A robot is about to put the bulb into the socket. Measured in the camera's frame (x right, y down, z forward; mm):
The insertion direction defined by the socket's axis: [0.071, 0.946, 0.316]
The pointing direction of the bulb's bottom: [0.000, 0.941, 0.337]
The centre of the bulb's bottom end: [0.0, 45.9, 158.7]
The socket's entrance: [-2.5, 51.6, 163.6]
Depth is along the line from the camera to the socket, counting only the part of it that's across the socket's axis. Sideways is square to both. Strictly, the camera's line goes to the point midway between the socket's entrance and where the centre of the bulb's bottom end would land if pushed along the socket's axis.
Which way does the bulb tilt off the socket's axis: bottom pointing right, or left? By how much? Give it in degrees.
left, 4.0°
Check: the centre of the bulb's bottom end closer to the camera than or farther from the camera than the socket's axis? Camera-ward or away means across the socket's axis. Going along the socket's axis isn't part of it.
closer
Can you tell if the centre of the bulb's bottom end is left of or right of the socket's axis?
right
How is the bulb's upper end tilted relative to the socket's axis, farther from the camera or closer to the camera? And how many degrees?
closer, 1.5°
